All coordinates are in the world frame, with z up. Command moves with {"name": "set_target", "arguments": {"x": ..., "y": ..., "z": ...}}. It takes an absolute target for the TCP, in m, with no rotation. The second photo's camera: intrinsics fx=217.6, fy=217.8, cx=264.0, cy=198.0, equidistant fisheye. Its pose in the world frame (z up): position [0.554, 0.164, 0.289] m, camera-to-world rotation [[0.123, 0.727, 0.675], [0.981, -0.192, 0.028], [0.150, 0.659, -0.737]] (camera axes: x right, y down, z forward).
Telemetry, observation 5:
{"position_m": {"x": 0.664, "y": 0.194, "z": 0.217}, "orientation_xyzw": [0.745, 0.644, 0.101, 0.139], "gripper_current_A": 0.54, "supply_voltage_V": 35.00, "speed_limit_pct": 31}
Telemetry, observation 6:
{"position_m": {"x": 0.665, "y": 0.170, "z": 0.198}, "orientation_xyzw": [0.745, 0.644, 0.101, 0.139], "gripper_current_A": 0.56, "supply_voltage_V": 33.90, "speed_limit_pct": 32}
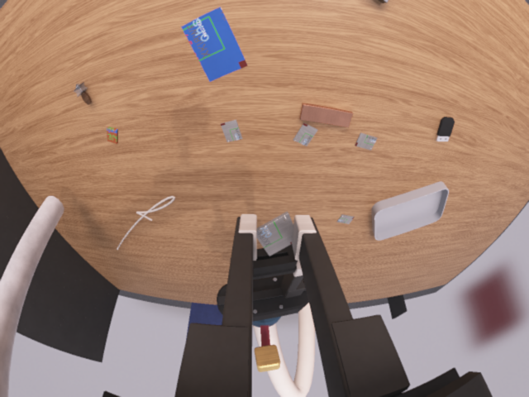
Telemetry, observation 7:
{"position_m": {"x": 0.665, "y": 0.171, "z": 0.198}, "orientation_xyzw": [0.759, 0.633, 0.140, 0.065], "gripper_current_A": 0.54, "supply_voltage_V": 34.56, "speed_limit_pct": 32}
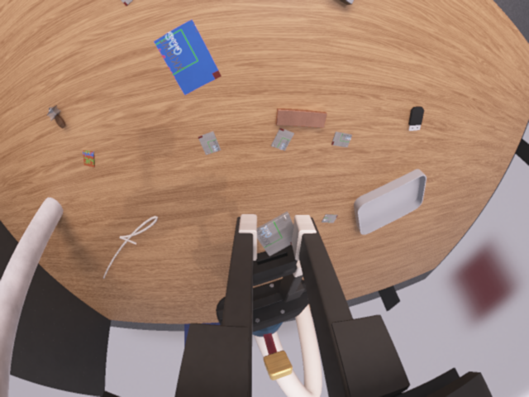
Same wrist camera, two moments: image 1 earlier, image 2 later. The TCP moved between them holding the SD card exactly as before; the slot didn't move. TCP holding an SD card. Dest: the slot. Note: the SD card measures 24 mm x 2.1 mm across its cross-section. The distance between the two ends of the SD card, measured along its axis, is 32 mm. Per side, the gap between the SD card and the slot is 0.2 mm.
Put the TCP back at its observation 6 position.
{"name": "set_target", "arguments": {"x": 0.665, "y": 0.170, "z": 0.198}}
